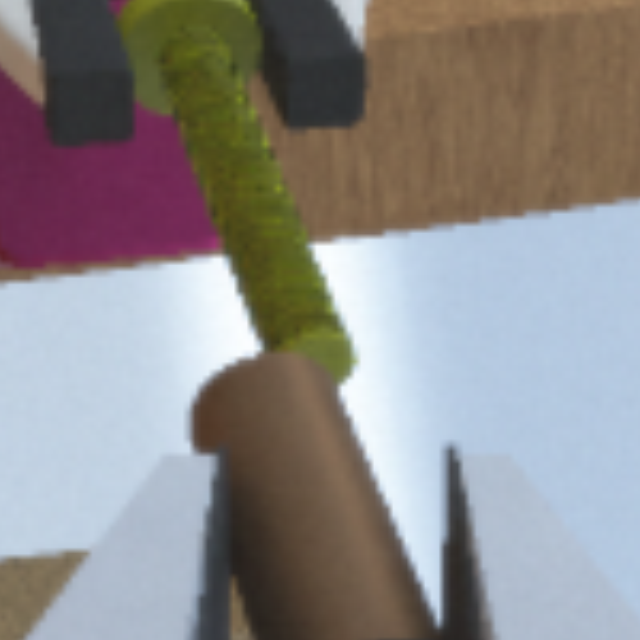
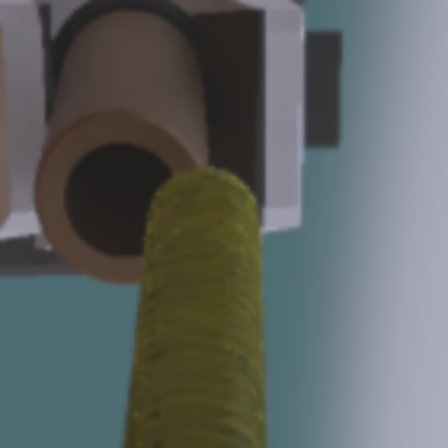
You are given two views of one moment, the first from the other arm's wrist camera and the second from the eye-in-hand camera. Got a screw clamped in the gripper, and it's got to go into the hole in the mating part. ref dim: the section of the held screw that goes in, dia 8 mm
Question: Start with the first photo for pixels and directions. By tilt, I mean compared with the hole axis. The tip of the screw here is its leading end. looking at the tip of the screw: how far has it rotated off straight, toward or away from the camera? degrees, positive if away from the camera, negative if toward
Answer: +7°
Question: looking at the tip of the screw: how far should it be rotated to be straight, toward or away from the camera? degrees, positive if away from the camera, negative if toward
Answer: -7°
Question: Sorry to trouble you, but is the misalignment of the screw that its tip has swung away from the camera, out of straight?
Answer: Yes
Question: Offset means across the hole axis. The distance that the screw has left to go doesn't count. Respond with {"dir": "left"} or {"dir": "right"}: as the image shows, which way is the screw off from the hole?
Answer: {"dir": "right"}
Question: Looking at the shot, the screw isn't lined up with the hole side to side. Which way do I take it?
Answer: Left
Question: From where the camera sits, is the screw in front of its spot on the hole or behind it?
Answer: behind
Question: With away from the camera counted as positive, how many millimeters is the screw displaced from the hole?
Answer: 3 mm
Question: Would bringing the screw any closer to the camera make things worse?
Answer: No
